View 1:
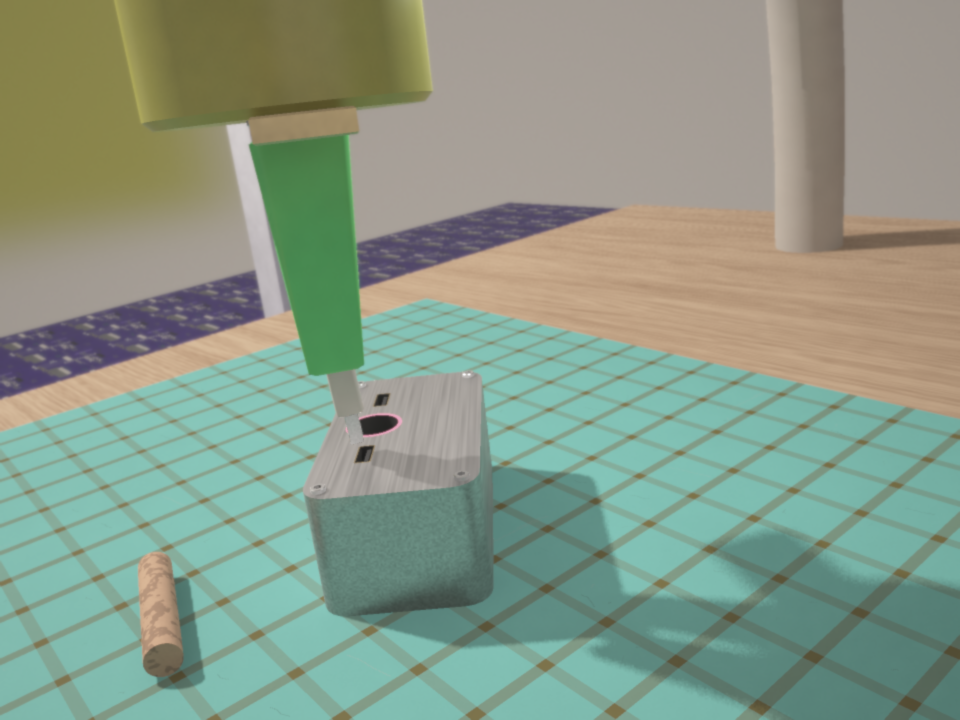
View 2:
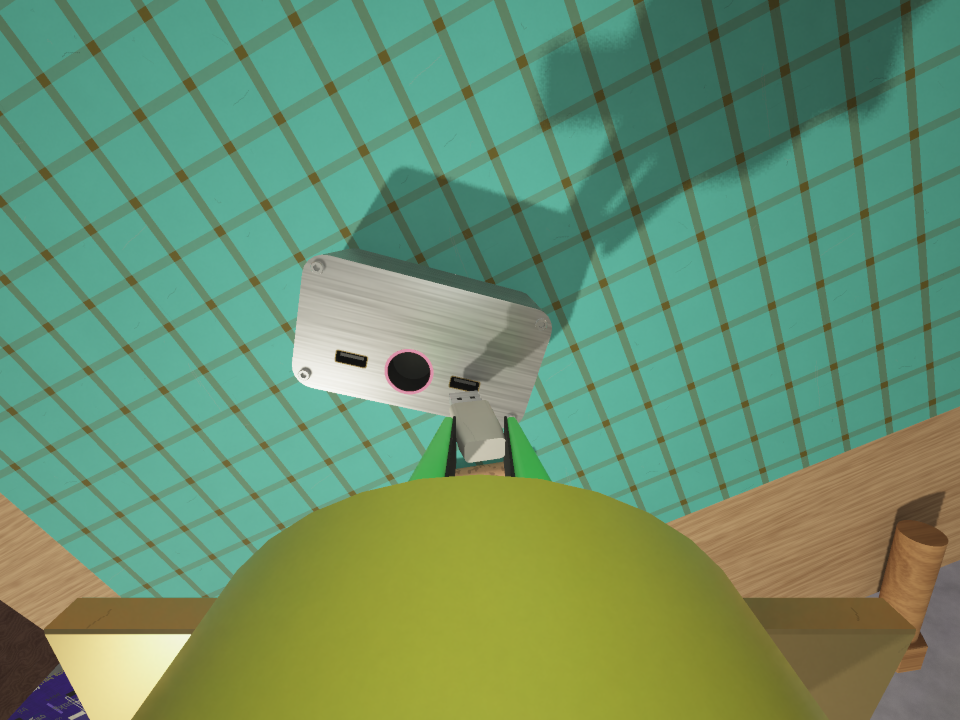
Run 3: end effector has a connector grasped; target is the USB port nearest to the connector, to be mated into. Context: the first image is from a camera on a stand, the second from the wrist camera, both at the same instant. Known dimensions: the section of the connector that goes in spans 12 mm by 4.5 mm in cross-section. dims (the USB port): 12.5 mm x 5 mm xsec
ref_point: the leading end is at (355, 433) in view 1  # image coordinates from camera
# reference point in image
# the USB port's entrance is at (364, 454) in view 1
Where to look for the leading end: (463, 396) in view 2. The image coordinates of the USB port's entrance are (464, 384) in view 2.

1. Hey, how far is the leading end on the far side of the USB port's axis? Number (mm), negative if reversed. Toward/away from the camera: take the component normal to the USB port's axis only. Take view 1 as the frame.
0
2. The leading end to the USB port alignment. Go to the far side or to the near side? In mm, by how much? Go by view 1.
0 mm
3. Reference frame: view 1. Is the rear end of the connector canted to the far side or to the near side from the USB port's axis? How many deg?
near side, 11°
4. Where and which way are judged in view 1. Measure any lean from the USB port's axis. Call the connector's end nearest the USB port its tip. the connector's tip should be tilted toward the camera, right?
yes
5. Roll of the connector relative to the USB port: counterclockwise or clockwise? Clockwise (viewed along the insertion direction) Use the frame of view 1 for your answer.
counterclockwise
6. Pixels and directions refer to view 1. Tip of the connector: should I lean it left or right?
Left.
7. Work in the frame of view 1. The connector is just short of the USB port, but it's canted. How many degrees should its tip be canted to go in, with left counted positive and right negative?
+3°
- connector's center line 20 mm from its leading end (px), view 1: (343, 383)
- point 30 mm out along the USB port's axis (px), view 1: (350, 370)
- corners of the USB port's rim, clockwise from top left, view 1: (360, 446), (374, 445), (369, 461), (354, 463)
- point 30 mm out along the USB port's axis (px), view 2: (465, 418)
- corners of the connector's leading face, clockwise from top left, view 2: (448, 393), (477, 390), (477, 399), (448, 402)
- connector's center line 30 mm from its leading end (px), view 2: (480, 437)
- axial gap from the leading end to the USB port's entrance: 8 mm
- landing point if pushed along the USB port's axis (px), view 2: (463, 388)
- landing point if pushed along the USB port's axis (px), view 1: (358, 454)
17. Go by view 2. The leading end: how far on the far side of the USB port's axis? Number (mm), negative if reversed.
+2
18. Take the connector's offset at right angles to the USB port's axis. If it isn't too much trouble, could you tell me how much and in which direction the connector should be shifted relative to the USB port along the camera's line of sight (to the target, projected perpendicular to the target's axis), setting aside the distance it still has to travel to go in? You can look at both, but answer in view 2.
2 mm toward the camera
